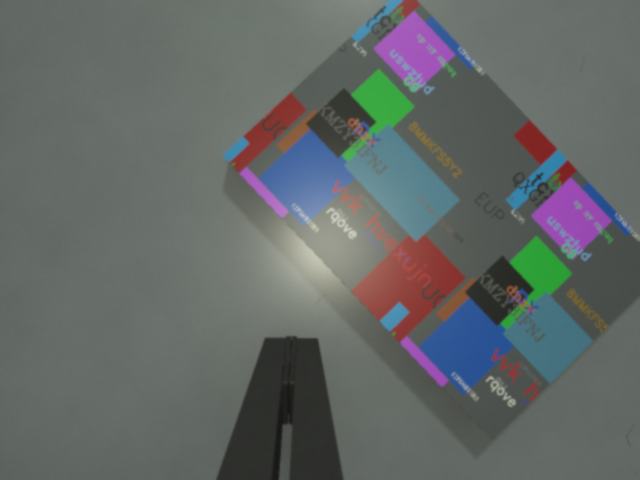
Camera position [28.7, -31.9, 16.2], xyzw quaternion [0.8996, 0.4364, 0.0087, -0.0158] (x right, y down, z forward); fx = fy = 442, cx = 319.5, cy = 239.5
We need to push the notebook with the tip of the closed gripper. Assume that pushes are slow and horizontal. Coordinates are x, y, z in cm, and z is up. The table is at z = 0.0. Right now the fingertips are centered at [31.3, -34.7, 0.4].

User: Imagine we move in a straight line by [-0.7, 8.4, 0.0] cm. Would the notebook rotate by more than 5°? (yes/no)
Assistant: no

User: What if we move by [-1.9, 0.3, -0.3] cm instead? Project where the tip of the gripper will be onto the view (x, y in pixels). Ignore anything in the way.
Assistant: [266, 307]
